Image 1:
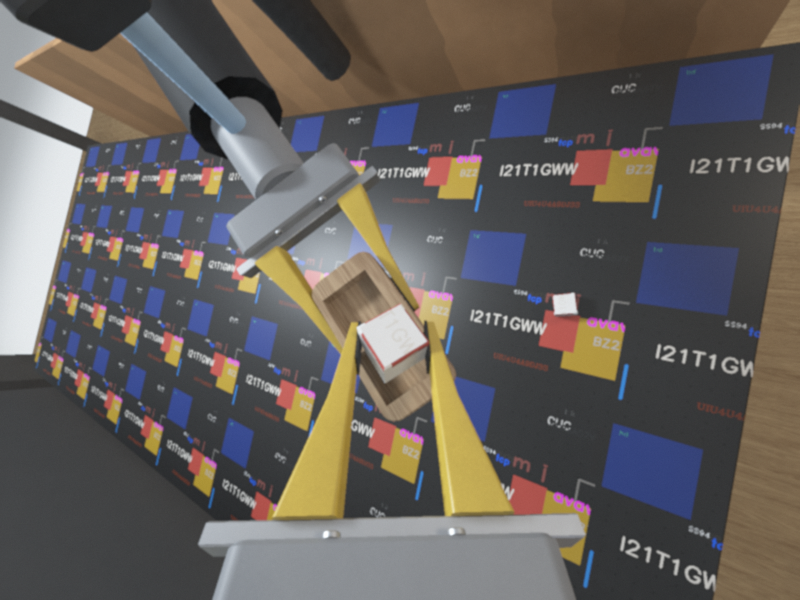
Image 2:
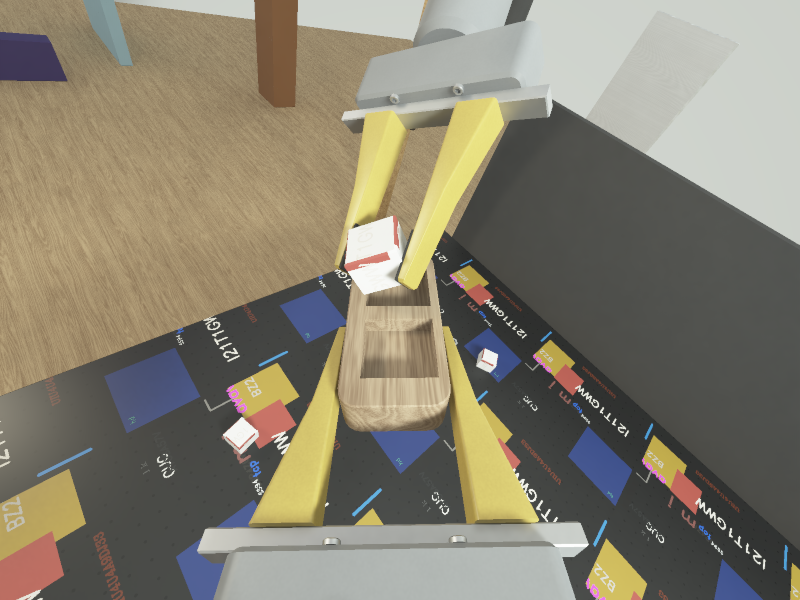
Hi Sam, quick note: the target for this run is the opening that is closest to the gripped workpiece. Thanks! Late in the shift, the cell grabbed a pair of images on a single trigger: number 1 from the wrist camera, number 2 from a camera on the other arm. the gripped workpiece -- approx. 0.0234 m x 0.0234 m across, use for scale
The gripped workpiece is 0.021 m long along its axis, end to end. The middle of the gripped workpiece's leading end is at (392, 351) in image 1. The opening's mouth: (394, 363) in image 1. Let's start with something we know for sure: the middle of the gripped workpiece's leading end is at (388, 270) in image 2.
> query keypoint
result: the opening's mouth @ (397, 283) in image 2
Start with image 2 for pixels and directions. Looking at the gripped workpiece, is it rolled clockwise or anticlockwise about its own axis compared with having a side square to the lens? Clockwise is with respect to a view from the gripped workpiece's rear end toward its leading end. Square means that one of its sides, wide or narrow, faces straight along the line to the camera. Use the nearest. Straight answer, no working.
Clockwise
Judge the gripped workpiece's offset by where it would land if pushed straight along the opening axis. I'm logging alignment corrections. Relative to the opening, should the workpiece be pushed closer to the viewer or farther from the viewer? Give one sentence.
It should be pushed farther from the viewer.
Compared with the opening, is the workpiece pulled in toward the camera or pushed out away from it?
Pulled in
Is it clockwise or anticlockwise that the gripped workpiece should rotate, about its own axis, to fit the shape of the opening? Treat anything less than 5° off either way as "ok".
ok
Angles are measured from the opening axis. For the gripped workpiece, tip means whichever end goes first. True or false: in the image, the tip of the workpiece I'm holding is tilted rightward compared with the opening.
True
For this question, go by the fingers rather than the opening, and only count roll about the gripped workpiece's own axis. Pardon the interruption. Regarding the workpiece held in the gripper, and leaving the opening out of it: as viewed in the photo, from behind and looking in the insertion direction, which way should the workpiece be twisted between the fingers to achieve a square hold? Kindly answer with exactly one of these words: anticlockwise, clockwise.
clockwise
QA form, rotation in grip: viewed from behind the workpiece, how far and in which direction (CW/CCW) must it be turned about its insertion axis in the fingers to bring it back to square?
32° CW
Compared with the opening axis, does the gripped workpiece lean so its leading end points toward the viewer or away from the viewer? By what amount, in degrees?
7° away
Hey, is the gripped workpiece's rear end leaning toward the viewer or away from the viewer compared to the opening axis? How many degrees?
7° toward
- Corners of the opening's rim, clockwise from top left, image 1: (356, 356), (401, 323), (435, 371), (386, 406)
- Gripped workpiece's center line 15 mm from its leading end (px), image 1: (392, 339)
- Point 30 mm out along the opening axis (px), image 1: (378, 361)
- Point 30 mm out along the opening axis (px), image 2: (398, 234)
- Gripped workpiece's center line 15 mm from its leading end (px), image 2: (375, 249)
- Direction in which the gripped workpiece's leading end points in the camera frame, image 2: [0.34, 0.58, 0.74]
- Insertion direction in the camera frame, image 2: [-0.01, 0.70, 0.71]
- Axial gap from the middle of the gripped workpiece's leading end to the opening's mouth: 11.7 mm
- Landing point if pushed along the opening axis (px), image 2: (388, 288)
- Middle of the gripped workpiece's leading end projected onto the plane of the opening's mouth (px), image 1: (398, 353)
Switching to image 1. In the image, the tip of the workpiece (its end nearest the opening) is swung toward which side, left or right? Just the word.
left
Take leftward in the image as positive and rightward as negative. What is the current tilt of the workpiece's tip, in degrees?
13°
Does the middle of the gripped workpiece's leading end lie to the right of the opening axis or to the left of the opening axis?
Right
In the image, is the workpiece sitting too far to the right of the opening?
Yes
